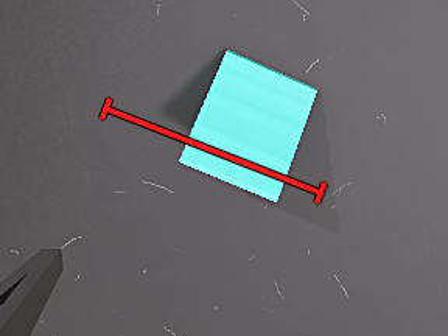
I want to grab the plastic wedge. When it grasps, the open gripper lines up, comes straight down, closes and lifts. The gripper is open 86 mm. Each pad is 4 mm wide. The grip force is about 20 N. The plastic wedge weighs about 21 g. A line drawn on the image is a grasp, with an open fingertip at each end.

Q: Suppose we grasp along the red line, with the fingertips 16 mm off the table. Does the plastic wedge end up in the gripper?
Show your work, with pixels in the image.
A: Open fingertips: (105, 108) and (320, 192)
Way in: clear.
The fingers overlap it by 14 mm from their tips.
Width at the pads: 38 mm
Once gripped, the pads press on it head-on.
Weight: about 21 g
Center of mass: (246, 131), 10 mm horizontally from the middle of where it's gripped
The pads can hold that.
Answer: Yes.
